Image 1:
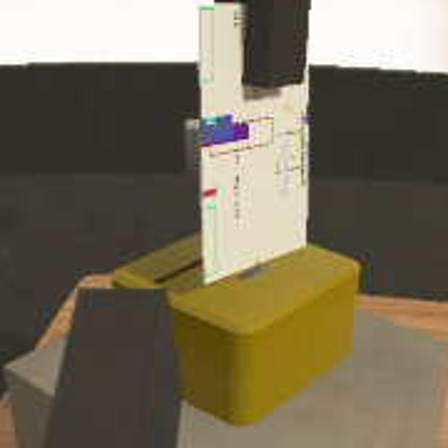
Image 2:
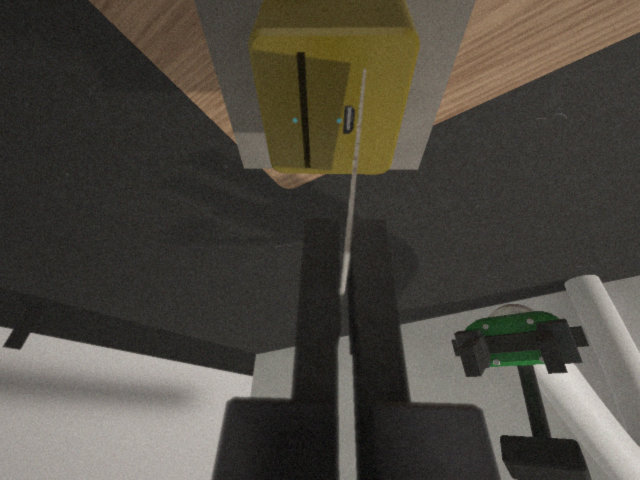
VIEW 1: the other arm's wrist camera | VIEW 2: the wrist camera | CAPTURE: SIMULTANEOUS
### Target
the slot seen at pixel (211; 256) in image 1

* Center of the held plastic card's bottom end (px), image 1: (258, 263)
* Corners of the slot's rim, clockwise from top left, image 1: (152, 281), (256, 233), (263, 235), (159, 284)
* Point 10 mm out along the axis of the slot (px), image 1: (211, 231)
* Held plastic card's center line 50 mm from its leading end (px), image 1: (258, 115)
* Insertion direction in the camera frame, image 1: [-0.04, 0.85, 0.52]
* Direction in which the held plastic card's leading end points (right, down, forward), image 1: [0.00, 0.91, 0.41]
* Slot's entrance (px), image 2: (304, 120)
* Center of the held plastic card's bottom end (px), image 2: (357, 134)
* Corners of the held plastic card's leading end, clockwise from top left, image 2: (363, 72), (365, 73), (353, 179), (351, 179)
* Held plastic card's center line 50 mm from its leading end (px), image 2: (349, 215)
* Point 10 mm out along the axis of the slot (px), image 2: (303, 134)
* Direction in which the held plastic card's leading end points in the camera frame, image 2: [0.13, -0.77, 0.62]
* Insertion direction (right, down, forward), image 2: [0.03, -0.83, 0.56]
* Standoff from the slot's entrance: 5.8 mm
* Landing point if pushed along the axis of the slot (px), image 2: (357, 126)
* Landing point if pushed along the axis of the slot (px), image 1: (257, 279)
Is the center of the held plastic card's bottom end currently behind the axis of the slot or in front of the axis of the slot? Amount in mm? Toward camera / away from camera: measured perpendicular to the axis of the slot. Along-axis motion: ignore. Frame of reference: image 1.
In front, 17.4 mm
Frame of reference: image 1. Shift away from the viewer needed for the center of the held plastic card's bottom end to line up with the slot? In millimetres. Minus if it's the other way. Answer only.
+17.4
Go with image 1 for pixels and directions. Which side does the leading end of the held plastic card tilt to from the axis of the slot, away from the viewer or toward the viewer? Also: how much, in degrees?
Toward, 7°
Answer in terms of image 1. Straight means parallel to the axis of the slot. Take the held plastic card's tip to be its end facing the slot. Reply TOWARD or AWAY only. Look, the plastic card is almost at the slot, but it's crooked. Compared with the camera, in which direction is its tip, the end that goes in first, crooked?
TOWARD
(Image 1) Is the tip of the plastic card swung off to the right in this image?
Yes.
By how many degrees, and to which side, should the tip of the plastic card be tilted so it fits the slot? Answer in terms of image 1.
2° to the left
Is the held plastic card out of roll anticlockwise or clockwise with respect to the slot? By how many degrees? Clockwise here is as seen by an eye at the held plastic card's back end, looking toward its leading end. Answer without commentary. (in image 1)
0°
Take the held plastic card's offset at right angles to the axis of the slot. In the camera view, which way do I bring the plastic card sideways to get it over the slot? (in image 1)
To the left
